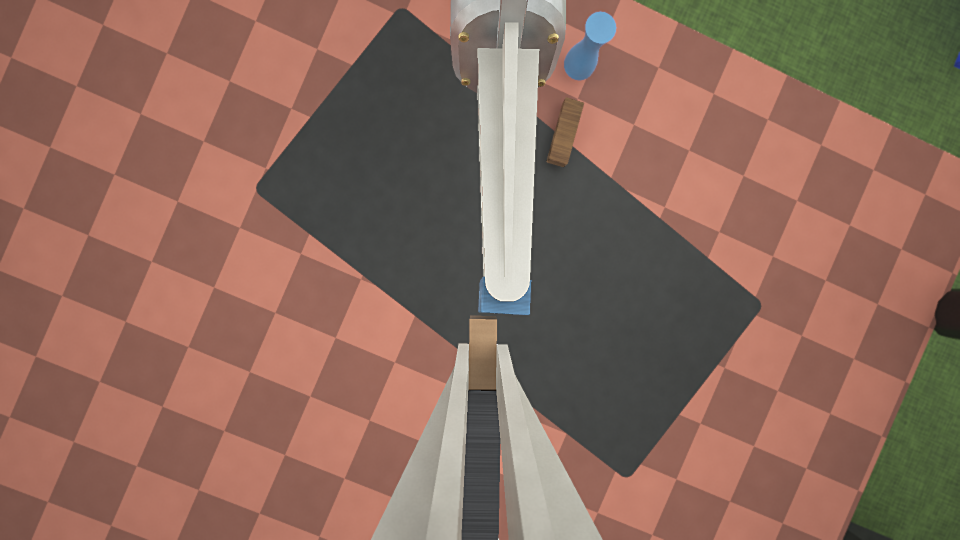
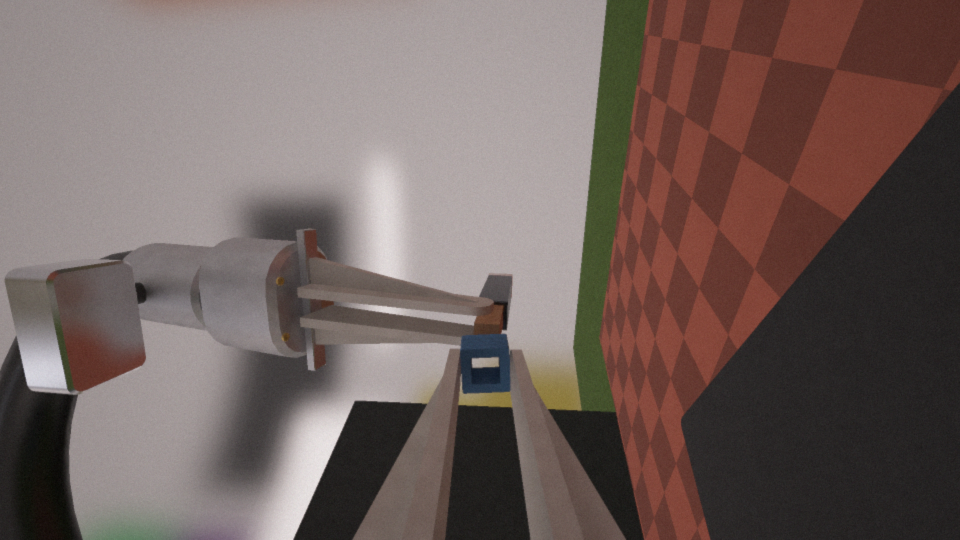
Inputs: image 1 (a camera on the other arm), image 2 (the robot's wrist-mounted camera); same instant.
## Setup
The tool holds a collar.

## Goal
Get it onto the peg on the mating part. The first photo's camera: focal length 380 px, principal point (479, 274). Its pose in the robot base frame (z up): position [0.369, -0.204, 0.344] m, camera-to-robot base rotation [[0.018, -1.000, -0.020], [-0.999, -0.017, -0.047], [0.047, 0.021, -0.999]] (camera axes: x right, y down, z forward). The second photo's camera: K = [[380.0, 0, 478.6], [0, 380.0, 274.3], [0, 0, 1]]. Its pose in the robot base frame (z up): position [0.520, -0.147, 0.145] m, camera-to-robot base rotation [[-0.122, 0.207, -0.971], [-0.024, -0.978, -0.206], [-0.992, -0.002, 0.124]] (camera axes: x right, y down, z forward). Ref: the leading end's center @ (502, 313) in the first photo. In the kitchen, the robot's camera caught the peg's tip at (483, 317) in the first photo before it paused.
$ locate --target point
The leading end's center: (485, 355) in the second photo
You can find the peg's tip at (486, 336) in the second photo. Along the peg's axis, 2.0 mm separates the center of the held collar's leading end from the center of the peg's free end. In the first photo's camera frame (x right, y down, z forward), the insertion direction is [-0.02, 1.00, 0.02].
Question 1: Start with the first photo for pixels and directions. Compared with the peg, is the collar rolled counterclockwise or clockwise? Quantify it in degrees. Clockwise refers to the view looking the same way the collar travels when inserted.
3.4° counterclockwise
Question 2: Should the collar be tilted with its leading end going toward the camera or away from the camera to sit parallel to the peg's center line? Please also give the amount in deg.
7.0° away
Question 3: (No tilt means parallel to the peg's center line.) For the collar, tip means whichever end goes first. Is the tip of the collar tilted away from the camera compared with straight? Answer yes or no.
no
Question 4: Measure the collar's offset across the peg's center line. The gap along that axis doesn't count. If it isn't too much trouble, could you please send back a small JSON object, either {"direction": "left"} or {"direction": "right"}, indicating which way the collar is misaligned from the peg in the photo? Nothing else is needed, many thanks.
{"direction": "right"}
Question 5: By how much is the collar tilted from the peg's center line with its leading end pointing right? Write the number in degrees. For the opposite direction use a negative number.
-2.2
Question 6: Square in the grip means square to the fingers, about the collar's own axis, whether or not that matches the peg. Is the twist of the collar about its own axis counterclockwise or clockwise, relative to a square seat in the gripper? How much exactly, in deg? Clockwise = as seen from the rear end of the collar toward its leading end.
3.5° counterclockwise
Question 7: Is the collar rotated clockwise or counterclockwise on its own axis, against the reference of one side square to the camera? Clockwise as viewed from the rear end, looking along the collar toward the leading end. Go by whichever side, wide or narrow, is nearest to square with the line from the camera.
counterclockwise
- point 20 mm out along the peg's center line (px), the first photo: (483, 275)
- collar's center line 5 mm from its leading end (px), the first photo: (503, 303)
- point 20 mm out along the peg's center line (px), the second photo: (481, 352)
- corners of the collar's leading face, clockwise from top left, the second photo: (461, 335), (506, 333), (508, 374), (463, 376)
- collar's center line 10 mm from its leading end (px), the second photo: (485, 364)
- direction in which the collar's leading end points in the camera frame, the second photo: [0.00, -0.25, 0.97]
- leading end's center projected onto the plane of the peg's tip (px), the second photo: (485, 353)
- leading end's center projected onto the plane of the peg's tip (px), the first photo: (502, 317)
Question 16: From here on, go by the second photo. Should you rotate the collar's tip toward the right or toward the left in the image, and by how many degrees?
Toward the right, 7.2°
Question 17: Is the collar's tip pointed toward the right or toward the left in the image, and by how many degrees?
Toward the left, 7.2°
